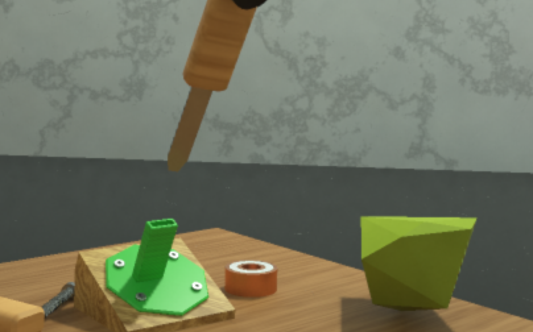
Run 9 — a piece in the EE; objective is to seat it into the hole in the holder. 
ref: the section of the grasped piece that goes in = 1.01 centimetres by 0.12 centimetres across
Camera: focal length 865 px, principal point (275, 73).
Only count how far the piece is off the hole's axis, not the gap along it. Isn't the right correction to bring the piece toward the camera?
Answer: Yes
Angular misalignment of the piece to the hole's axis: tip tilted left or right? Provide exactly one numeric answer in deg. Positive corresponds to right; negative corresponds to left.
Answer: -3.2
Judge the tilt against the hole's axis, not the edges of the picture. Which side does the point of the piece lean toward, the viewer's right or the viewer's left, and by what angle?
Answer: The viewer's left, 3.2°
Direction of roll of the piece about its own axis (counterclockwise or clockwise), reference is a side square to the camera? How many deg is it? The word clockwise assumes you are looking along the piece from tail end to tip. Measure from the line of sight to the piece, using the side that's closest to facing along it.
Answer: counterclockwise, 17.2°
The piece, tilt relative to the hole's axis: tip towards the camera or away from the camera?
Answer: away
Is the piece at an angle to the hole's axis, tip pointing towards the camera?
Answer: no
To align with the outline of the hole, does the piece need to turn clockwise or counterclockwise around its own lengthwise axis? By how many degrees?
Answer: counterclockwise, 20.4°
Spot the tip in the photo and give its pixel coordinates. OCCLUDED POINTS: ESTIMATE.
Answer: (173, 170)
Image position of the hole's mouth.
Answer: (162, 223)
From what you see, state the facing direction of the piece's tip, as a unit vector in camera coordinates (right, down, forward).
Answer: [-0.33, 0.82, 0.47]
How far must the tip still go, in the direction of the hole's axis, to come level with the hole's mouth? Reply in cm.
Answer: 2.91 cm
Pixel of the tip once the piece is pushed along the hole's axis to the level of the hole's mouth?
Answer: (159, 219)
